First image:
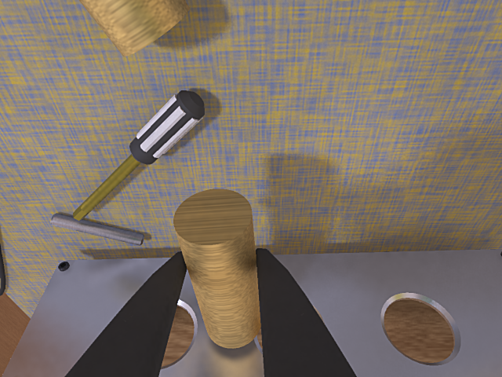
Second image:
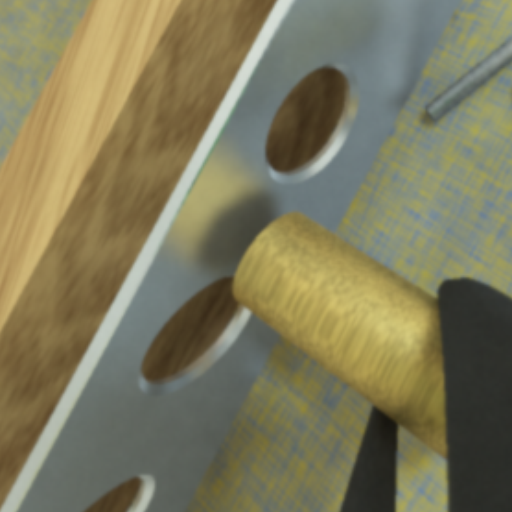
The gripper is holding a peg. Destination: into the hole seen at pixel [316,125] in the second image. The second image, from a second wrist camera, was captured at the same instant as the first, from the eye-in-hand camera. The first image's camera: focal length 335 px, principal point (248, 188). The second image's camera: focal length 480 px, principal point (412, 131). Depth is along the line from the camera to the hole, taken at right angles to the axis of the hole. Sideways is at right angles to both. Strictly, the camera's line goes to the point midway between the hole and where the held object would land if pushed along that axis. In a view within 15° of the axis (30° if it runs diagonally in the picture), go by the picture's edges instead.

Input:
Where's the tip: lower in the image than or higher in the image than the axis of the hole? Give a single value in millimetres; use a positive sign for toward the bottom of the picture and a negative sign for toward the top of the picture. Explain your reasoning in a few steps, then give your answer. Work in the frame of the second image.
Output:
Tip at (272, 257), hole at (316, 125)
Gap along the axis ≈ 6.9 mm
Pushed straight in, it lands at (256, 244)
Its miss has a component of 132.5 px toward the bottom of the picture
Scale that way ≈ 3.55 px/mm
Offset = 132.5 / 3.55 = 37.3 mm
So: 37.3
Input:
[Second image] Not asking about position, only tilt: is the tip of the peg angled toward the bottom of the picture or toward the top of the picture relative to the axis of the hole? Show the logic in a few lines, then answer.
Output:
Tip at (272, 257)
50 mm back along its center line: (420, 359)
If it were straight, that would be at (415, 365)
The difference has a component of 7.4 px toward the top of the picture
At about 4.29 px/mm, that's 7.4 / 4.29 = 1.7 mm
Its tail end leans asin(1.7 / 50) = 2° that way, so its tip points toward the bottom of the picture
So: Down
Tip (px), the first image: (233, 320)
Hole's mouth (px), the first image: (161, 331)
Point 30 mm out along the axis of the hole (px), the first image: (147, 302)
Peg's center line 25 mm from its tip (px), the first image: (228, 293)
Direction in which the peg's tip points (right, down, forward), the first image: [0.07, 0.76, 0.65]
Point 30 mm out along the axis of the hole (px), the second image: (400, 174)
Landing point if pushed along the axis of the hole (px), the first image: (234, 326)
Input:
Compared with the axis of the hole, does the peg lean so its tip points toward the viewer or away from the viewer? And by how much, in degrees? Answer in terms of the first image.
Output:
2° toward
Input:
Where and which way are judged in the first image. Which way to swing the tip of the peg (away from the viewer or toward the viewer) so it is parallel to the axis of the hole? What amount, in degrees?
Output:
2° away
